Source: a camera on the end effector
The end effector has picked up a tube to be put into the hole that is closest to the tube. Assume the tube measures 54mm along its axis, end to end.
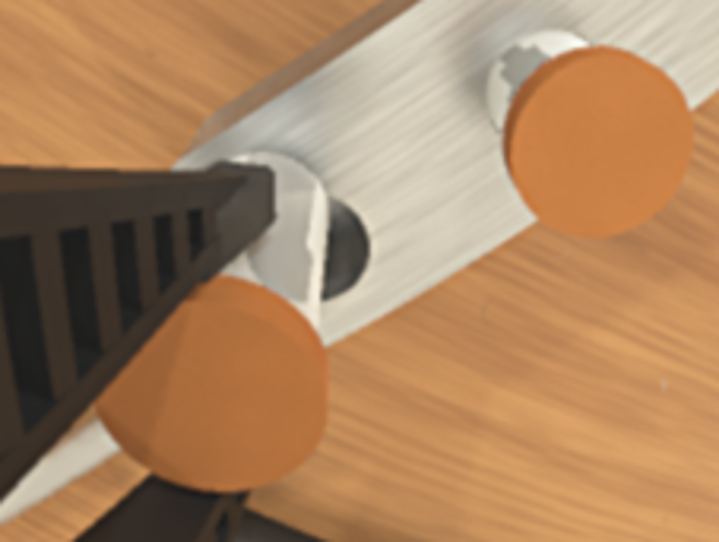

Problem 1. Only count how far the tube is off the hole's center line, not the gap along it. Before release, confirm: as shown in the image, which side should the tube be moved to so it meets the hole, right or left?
Right

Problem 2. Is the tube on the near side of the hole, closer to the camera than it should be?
Yes
